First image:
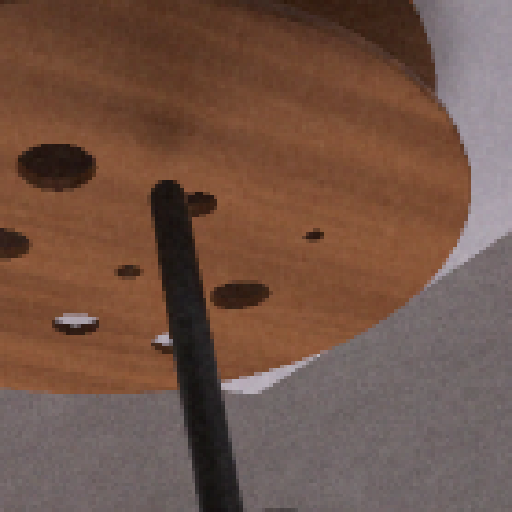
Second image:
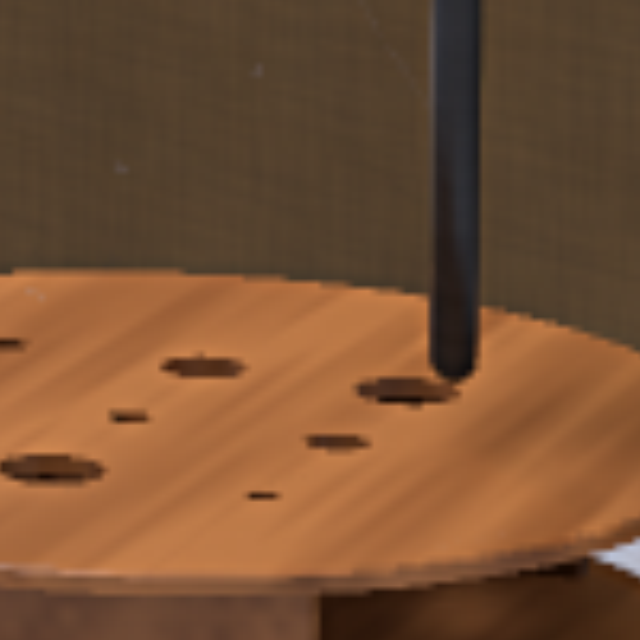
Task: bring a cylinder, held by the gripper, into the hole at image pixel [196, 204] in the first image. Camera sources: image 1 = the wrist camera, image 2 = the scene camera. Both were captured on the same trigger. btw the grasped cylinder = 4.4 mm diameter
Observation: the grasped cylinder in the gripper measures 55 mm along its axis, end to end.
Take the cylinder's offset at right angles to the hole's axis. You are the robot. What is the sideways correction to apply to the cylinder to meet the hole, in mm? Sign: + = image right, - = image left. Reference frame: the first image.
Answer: +3.6 mm
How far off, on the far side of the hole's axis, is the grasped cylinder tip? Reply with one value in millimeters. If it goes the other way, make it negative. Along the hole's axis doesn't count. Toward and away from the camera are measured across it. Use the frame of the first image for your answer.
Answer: -11.7
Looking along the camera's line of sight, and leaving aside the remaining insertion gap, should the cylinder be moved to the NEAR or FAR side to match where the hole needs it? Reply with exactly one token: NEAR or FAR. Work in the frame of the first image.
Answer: FAR
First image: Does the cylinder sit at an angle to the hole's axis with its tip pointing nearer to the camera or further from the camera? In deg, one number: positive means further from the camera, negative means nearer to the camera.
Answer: -0.1
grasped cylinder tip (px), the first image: (165, 183)
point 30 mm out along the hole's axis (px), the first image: (216, 420)
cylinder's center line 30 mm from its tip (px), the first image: (206, 425)
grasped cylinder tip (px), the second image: (453, 381)
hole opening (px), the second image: (337, 442)
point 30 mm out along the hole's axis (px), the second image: (334, 118)
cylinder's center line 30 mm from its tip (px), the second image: (457, 66)
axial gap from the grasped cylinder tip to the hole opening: 4.4 mm
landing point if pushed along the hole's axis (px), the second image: (453, 427)
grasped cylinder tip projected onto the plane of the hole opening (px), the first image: (163, 154)
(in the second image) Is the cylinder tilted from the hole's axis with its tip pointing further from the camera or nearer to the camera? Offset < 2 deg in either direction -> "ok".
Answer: further
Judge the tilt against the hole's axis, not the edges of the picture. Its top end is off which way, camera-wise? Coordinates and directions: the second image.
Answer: Toward the camera.
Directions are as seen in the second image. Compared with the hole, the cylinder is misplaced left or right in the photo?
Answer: Right
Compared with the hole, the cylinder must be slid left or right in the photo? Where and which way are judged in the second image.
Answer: Left
